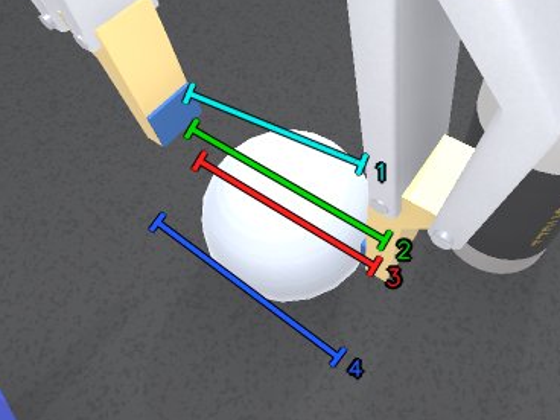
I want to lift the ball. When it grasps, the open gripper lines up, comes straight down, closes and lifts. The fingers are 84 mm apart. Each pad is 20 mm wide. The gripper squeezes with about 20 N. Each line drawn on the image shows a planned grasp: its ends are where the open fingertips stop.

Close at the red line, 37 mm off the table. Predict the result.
It's held firmly, and lifts cleanly.
